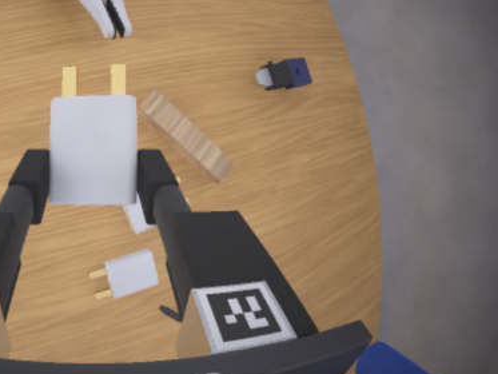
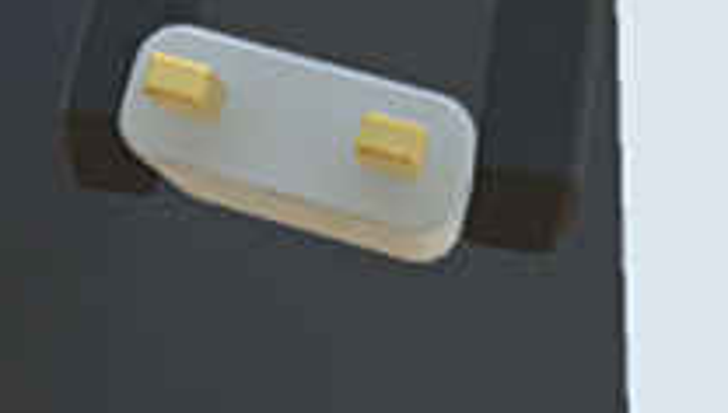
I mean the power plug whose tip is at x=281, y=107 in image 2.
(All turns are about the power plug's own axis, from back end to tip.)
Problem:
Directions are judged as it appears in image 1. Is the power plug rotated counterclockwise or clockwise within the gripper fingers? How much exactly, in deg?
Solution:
8° counterclockwise
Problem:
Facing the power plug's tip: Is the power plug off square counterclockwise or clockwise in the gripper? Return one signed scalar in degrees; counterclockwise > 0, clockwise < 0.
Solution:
-8
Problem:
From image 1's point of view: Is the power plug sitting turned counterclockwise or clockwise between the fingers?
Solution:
Counterclockwise
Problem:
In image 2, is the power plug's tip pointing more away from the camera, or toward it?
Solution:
Toward
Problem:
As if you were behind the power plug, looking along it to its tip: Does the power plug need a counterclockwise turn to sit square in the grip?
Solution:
No
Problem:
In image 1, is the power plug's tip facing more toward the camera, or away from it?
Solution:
Away
